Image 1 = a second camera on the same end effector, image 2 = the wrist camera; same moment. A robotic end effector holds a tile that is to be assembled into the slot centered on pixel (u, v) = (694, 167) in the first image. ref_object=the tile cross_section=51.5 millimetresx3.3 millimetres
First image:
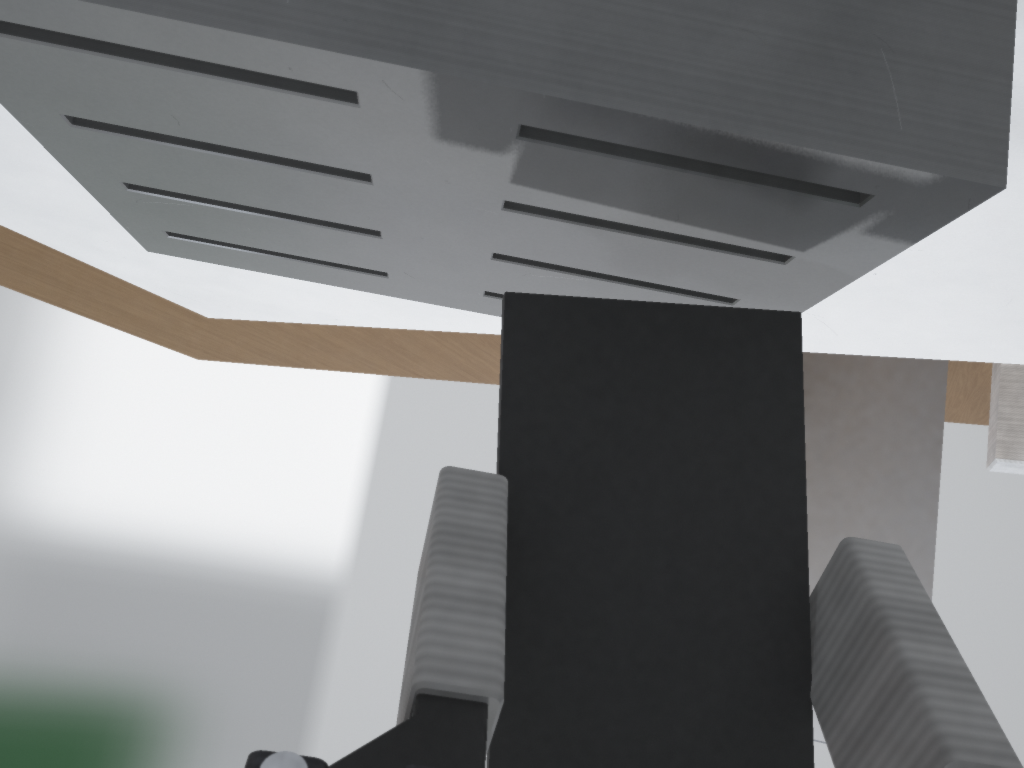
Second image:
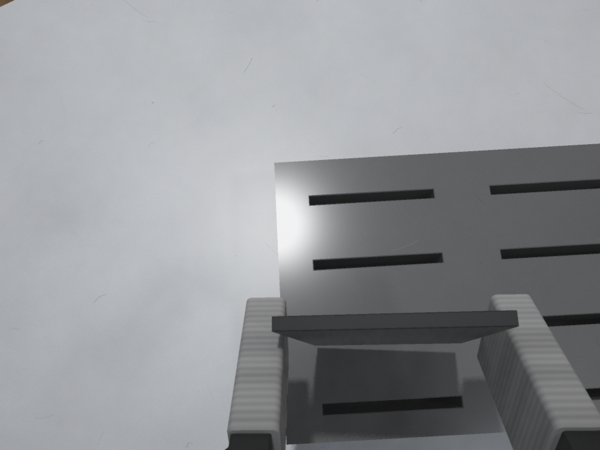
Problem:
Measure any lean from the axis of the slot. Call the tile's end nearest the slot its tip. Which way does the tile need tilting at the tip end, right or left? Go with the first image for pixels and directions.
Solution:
Right
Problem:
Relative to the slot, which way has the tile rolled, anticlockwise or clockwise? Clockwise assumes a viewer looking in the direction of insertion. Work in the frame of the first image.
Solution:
Clockwise
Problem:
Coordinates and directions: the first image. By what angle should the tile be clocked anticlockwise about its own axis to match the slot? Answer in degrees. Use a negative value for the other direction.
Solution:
+3
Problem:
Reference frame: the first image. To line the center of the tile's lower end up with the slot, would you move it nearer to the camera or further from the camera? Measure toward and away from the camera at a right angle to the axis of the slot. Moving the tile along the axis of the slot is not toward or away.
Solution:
Nearer
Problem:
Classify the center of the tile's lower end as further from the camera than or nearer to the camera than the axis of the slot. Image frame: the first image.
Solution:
Further
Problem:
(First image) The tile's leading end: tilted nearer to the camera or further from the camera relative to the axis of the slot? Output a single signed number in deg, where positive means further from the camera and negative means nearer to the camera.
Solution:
-2
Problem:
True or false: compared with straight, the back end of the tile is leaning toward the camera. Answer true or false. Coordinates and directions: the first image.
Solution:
false
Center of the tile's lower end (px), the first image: (653, 304)
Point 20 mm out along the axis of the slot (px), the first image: (677, 297)
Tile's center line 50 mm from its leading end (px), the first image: (653, 606)
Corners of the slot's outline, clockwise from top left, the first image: (520, 125), (872, 195), (858, 206), (518, 138)
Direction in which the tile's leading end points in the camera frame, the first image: [0.03, -0.98, 0.17]
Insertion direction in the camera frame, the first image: [0.16, -0.97, 0.19]
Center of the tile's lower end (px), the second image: (386, 339)
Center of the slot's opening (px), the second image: (392, 405)
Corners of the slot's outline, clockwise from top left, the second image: (322, 404), (461, 396), (463, 407), (323, 415)
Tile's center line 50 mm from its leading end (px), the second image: (388, 330)
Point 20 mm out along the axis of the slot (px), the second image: (402, 410)
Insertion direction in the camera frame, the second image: [0.02, 0.27, 0.96]
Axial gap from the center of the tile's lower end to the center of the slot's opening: 14.0 mm
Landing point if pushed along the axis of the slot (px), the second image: (381, 341)
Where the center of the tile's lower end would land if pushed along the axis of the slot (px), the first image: (664, 227)
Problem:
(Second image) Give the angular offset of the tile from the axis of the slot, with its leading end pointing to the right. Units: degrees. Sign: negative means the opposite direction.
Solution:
+8
